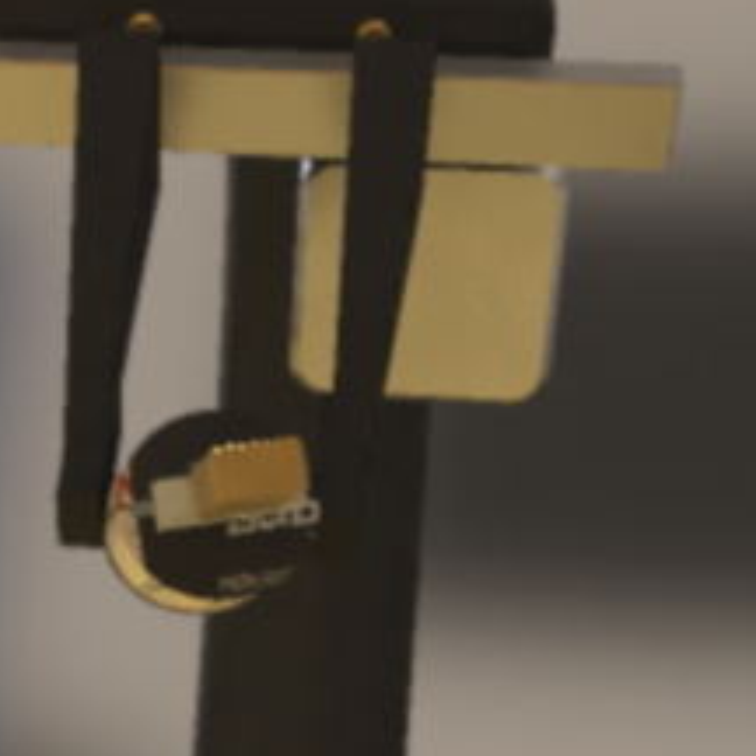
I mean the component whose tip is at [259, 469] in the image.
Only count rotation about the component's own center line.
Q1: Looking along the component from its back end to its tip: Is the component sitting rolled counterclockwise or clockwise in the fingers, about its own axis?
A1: Clockwise

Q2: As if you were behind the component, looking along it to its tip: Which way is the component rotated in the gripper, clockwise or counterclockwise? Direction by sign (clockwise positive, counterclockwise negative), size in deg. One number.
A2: +13

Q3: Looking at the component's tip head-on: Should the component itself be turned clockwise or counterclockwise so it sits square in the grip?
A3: Clockwise

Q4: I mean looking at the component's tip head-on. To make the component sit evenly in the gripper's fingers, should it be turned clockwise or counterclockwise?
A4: Clockwise
